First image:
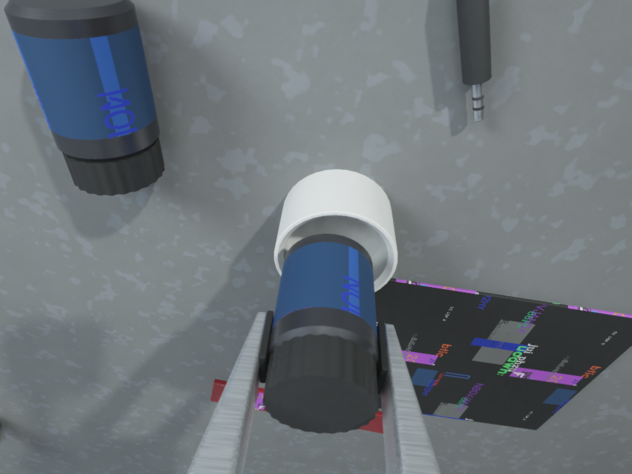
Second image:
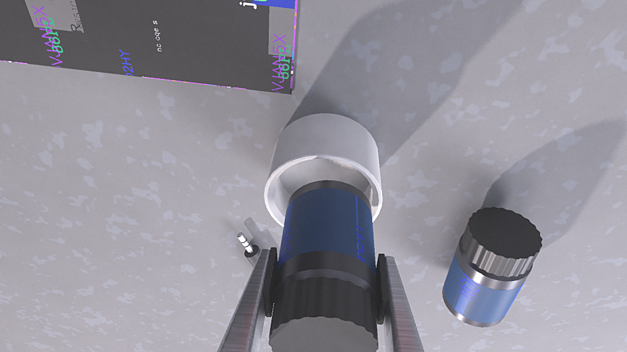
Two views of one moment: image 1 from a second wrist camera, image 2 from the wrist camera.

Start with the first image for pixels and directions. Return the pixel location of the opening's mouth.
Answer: x=335, y=261
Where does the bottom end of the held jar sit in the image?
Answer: x=328, y=264
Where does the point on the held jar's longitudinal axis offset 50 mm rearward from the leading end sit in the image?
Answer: x=320, y=392
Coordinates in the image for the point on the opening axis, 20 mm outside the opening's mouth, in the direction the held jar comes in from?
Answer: x=334, y=302
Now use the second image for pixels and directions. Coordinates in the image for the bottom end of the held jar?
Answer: x=329, y=208
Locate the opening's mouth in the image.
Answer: x=322, y=201
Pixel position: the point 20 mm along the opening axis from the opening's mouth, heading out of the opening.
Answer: x=319, y=241
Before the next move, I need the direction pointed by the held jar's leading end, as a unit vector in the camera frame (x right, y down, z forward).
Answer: [0.06, -0.64, 0.76]
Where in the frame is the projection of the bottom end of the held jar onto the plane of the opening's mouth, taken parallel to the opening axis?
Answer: x=329, y=203
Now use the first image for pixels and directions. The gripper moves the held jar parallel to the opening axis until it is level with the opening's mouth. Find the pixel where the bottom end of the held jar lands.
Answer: x=328, y=259
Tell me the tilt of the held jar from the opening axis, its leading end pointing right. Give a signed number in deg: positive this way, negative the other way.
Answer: 0
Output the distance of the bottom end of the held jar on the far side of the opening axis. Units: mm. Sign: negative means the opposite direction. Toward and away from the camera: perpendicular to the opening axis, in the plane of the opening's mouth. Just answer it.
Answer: -1
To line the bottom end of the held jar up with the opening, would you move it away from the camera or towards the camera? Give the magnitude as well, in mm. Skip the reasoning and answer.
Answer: Away, 1 mm
